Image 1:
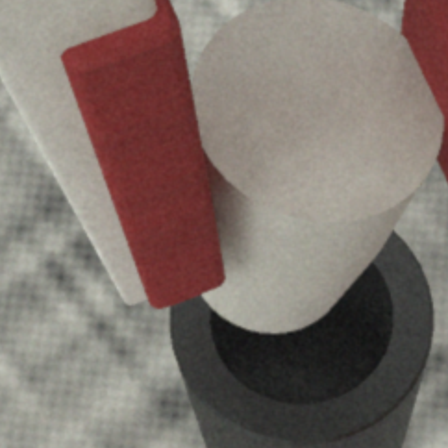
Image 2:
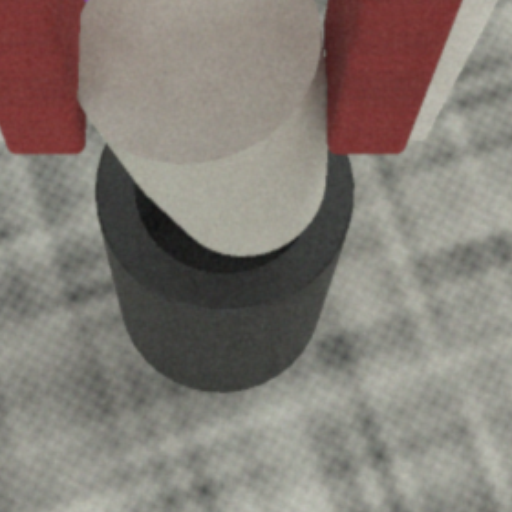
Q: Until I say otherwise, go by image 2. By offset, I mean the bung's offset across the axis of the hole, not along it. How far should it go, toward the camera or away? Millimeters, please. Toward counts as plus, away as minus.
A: -3.3 mm
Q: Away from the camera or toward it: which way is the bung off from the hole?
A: toward
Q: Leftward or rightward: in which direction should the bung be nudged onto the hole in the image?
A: Leftward
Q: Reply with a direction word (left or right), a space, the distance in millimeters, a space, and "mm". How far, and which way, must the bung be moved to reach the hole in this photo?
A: left 2.3 mm
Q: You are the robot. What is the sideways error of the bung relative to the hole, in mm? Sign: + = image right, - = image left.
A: +2.3 mm
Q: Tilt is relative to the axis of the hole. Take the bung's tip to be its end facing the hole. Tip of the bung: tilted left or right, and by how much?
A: Right by 10°
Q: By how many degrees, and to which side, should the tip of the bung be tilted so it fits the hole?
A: 10° to the left
